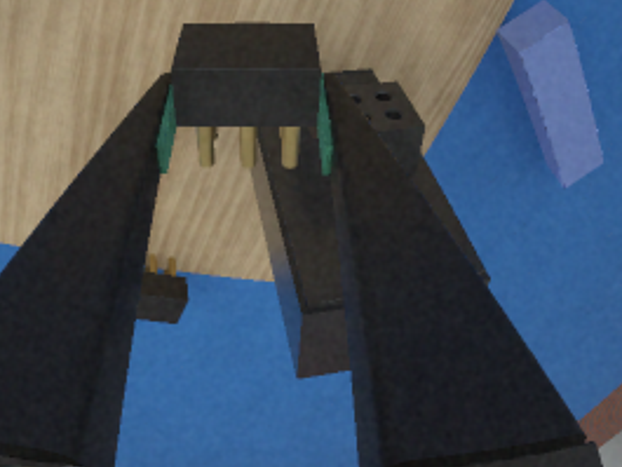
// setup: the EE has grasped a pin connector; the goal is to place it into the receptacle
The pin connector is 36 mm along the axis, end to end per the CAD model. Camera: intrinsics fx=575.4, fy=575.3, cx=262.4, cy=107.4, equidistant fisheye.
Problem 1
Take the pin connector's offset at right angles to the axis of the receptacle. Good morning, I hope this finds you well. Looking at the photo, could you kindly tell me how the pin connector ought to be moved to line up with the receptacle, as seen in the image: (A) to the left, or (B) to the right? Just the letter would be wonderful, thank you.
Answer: B

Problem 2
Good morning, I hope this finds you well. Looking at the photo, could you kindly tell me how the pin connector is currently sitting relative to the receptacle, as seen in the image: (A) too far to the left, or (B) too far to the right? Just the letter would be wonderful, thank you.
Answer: A

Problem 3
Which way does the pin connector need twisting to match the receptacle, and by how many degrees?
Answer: Counterclockwise, 9°

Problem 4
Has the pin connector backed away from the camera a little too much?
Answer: No

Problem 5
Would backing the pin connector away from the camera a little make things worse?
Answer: No
